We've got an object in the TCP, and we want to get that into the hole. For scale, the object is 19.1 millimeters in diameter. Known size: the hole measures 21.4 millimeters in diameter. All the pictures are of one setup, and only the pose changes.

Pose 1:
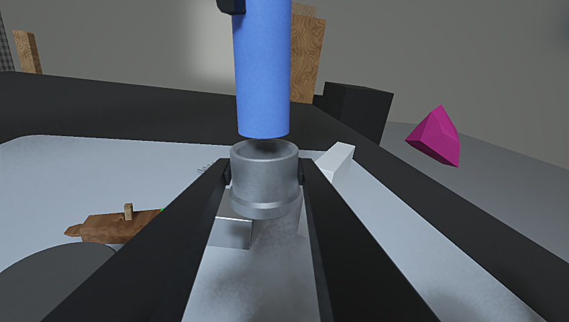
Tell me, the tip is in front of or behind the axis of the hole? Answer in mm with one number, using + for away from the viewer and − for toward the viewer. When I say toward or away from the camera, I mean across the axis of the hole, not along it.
0

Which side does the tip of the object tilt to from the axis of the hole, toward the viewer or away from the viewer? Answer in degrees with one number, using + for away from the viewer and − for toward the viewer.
0

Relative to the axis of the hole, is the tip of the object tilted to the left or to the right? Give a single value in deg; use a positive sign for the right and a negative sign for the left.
0

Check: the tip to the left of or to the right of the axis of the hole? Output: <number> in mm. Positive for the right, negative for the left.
0

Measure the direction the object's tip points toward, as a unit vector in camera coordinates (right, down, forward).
[-0.01, 0.93, 0.37]

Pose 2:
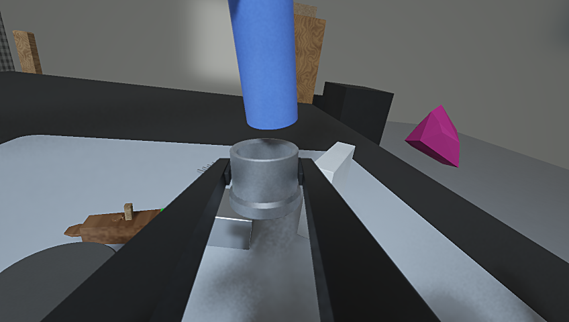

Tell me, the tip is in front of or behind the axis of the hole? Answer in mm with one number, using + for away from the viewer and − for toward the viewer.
1

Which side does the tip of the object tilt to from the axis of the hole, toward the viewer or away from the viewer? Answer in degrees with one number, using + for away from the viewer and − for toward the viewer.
10

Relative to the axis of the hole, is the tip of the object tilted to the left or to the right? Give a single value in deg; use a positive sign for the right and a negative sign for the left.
5

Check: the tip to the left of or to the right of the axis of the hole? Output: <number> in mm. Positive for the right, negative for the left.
3

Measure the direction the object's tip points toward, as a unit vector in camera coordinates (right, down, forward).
[0.07, 0.84, 0.54]

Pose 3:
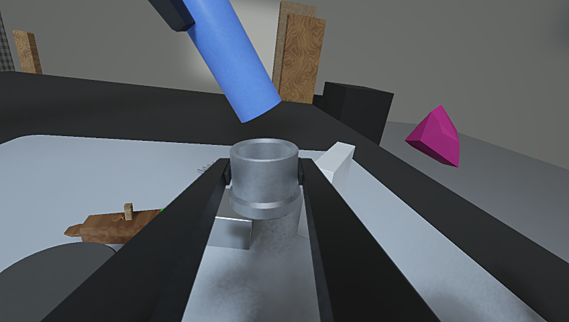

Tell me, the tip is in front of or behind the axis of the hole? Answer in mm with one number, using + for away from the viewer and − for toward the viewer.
13

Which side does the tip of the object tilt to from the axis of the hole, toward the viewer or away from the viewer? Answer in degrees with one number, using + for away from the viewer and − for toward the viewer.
-3

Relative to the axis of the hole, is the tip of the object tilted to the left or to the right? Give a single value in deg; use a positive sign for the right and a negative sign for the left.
28

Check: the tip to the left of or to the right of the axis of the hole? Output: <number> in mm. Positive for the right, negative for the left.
-1

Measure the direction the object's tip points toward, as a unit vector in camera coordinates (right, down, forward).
[0.47, 0.82, 0.32]

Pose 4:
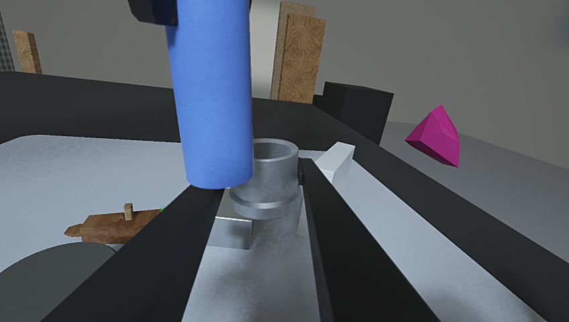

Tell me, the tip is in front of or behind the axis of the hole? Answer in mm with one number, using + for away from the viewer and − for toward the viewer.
-23

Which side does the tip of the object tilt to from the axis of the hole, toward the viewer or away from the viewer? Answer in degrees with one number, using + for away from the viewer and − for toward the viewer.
0

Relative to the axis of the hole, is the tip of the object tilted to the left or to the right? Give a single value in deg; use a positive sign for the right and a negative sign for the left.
-1

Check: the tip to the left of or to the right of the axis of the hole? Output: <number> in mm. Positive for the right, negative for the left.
-15

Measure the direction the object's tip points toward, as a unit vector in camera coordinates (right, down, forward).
[-0.02, 0.93, 0.37]

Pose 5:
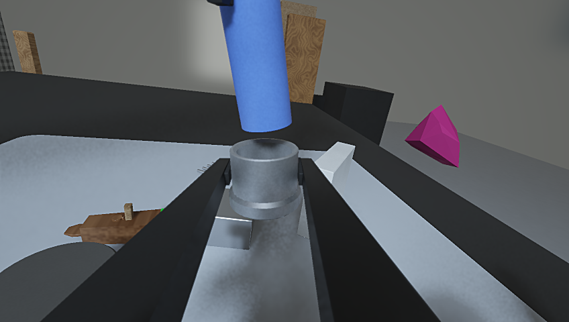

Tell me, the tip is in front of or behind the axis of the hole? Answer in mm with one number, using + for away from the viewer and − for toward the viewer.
2

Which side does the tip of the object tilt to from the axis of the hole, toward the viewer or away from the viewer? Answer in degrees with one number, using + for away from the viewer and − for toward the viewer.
3

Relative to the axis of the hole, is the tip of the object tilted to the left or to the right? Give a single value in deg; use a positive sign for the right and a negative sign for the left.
7

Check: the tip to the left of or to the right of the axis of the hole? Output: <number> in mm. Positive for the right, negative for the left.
1

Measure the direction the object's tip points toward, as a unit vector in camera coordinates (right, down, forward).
[0.11, 0.90, 0.42]

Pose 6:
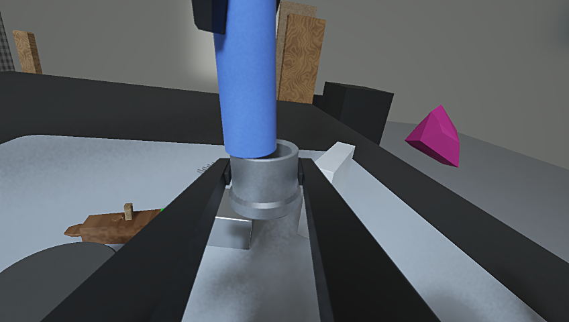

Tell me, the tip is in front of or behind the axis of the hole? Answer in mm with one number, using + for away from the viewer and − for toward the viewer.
-2

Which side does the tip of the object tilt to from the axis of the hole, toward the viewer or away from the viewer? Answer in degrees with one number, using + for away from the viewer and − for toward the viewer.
4

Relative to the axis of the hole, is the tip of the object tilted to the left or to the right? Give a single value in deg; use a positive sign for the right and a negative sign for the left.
0

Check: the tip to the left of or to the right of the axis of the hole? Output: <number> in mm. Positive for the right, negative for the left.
-5

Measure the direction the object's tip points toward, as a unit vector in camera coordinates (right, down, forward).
[-0.01, 0.90, 0.43]

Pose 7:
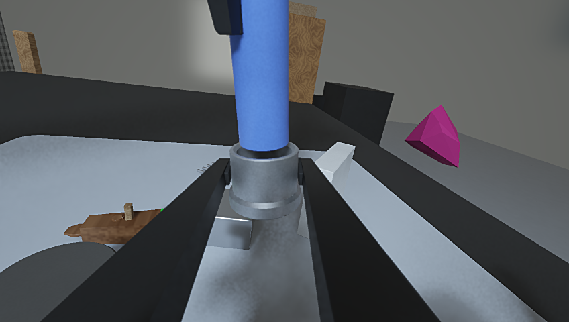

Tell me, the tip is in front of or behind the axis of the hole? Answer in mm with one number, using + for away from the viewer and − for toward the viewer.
2

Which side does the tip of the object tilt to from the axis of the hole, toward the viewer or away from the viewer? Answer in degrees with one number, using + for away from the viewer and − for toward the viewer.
4

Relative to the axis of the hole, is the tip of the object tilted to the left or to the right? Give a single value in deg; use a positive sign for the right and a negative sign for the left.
1

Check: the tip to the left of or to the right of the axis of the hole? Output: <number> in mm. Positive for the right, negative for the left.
0

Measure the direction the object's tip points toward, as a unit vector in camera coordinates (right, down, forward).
[0.01, 0.90, 0.44]

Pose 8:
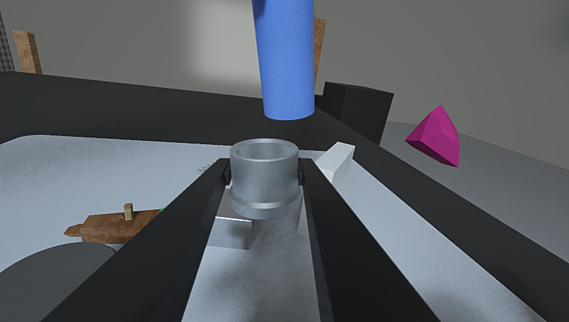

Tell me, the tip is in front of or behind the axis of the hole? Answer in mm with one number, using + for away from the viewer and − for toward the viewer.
4

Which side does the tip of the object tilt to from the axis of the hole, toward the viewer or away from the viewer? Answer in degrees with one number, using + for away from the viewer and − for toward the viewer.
8

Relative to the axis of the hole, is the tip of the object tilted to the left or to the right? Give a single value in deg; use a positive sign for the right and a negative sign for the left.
5

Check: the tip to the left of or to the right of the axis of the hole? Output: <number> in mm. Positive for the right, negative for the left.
10

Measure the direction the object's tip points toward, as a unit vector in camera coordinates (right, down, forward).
[0.07, 0.86, 0.50]
